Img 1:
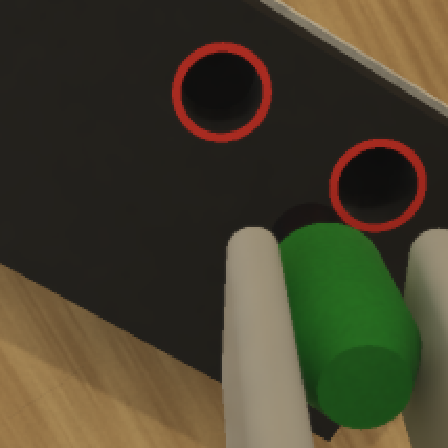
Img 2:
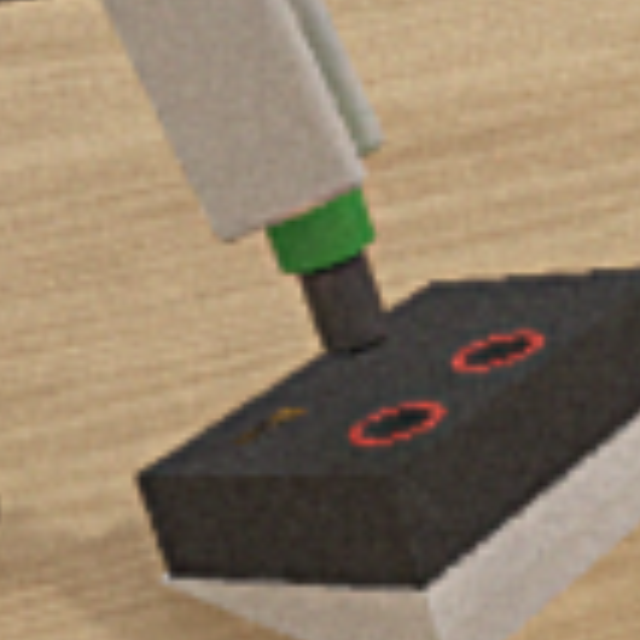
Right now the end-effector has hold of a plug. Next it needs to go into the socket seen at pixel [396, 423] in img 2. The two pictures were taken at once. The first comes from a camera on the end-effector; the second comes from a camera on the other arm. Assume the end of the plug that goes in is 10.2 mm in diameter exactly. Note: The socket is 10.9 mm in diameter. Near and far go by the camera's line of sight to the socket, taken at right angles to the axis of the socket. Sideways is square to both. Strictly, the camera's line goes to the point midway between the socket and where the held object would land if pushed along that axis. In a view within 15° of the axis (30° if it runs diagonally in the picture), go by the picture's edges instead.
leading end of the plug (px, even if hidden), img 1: (307, 235)
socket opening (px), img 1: (377, 186)
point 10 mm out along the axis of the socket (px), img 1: (391, 208)
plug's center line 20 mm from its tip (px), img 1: (331, 300)
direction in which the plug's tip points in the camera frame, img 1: [-0.01, -0.39, 0.92]
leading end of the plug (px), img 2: (359, 346)
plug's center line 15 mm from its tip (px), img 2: (324, 245)
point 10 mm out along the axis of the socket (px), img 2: (376, 354)
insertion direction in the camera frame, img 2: [0.27, 0.88, 0.40]
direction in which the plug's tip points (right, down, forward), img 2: [0.31, 0.86, 0.41]
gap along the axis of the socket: 9 mm
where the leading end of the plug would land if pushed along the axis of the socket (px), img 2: (376, 404)
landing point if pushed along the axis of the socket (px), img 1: (299, 215)
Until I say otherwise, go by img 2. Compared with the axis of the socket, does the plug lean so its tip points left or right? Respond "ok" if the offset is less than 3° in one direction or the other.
ok
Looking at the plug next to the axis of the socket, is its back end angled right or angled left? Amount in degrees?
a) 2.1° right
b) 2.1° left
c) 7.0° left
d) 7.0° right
b
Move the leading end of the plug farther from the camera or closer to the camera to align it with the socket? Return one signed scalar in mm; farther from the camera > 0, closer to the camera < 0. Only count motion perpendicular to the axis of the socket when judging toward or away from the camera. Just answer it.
-11
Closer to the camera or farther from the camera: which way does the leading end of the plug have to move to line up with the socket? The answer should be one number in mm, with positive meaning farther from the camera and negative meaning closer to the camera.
-11
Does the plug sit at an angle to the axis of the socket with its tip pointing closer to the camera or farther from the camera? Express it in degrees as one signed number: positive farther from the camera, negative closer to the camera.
+0.7
